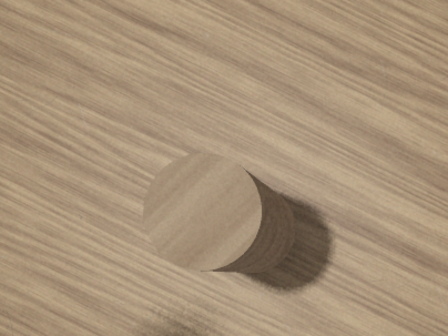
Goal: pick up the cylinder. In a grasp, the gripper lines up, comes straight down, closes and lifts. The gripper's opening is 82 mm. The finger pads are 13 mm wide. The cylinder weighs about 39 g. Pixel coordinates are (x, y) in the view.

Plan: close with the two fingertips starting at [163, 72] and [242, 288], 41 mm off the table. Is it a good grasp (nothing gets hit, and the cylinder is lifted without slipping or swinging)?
Yes.
